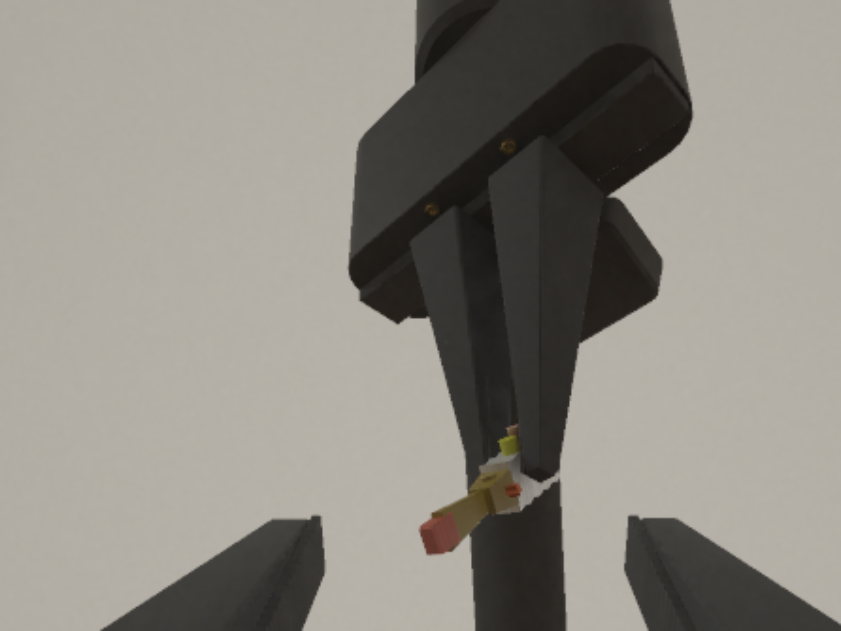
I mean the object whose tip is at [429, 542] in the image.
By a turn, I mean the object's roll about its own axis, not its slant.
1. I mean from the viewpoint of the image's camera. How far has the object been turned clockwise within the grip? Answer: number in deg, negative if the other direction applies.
15

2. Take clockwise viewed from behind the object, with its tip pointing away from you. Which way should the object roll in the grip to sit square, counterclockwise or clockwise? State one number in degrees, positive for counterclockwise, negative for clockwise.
-15

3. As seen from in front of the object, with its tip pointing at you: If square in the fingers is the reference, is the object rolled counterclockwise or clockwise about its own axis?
Clockwise

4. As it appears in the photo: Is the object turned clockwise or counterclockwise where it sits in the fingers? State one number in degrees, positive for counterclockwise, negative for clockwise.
-15
